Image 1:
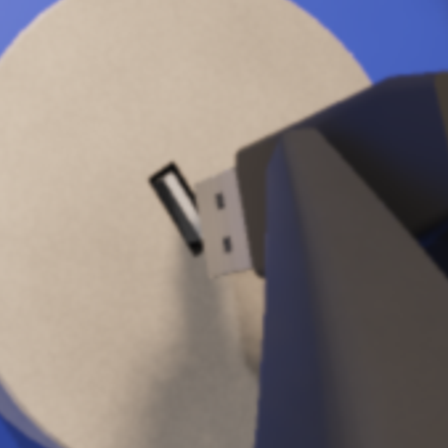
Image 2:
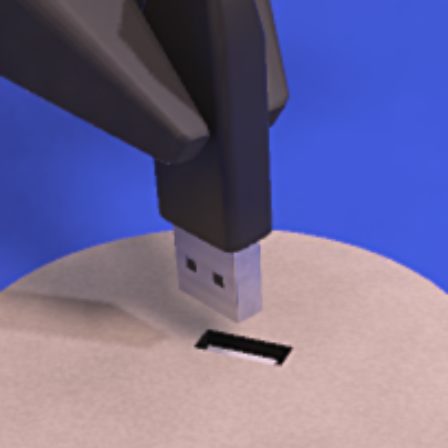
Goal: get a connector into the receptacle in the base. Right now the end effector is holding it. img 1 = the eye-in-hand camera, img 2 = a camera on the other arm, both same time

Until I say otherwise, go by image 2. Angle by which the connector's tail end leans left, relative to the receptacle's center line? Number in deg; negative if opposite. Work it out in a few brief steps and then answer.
Tip at [220, 300]
30 mm back along its center line: [205, 97]
If it were straight, that would be at [215, 90]
The difference has a component of 9.9 px left
At about 8.43 px/mm, that's 9.9 / 8.43 = 1.2 mm
Its tail end leans asin(1.2 / 30) = 2° that way, so its tip points right
So: +2
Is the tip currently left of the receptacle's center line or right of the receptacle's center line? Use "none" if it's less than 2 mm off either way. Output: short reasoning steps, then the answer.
Tip at [220, 300], receptacle at [243, 347]
Gap along the axis ≈ 6.3 mm
Pushed straight in, it lands at [220, 339]
Its miss has a component of 22.2 px left
Scale that way ≈ 7.48 px/mm
Offset = 22.2 / 7.48 = 3.0 mm
So: Left
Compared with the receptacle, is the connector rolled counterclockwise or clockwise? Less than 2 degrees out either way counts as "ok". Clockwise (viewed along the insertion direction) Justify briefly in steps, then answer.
Across its tip, its midline runs from [207, 307] to [232, 293]
Matched to the receptacle, that would run from [213, 309] to [226, 291]
So it's rolled about 25° clockwise
So: Clockwise
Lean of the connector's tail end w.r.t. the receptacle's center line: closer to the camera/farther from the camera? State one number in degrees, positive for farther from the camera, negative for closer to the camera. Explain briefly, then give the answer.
If it were straight, the connector would be seen about 58° from end-on
It's seen about 55° from end-on
Its tail end leans 58 - 55 = 3° closer to the camera, so its tip points farther from the camera
So: -3
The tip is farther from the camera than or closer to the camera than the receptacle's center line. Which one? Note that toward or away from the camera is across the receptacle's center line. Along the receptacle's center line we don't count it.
Farther
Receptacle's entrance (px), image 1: [184, 208]
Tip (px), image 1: [215, 228]
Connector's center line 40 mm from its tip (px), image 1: [436, 152]
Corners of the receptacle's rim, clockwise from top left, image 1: [145, 178], [173, 159], [221, 238], [194, 258]
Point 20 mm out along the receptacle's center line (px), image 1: [258, 182]
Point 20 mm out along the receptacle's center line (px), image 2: [242, 216]
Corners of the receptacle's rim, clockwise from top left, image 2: [207, 328], [294, 347], [280, 366], [192, 347]
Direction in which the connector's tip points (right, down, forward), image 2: [0.15, 0.79, 0.59]
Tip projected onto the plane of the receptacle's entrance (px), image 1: [193, 234]
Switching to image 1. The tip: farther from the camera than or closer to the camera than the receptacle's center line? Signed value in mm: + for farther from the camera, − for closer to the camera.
+0.3
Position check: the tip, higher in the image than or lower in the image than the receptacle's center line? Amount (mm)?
Lower, 3.6 mm
